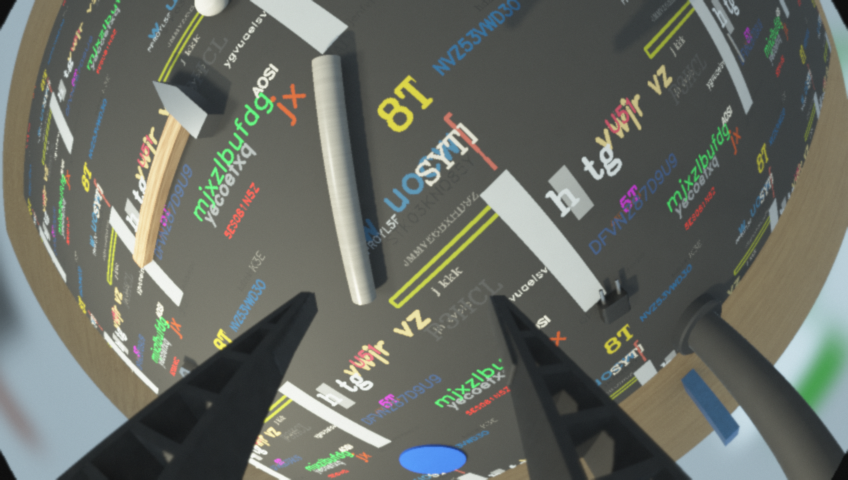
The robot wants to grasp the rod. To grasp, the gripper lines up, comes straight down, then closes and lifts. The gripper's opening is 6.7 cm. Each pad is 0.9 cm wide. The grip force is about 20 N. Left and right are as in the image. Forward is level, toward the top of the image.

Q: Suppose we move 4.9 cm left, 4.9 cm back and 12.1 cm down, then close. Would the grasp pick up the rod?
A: Yes

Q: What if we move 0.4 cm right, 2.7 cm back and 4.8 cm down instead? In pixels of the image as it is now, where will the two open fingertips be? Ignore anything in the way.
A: (357, 298) and (475, 300)

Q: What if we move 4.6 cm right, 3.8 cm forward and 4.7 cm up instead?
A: (440, 270) and (700, 262)

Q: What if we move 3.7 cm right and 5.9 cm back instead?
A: (412, 402) and (542, 395)

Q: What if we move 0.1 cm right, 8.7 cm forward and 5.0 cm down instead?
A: (339, 88) and (477, 85)
